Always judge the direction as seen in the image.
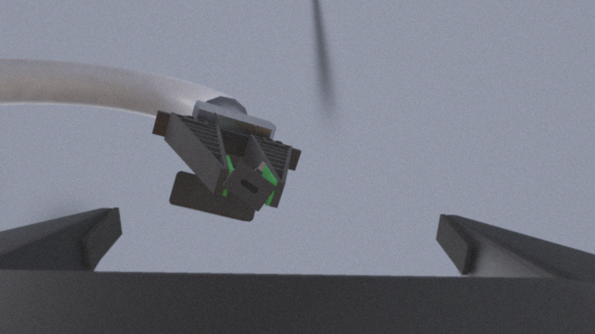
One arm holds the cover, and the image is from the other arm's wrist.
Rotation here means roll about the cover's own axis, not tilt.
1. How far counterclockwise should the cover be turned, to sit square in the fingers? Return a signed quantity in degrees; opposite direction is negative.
+22

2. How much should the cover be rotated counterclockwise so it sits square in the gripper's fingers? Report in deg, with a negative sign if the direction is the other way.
+22
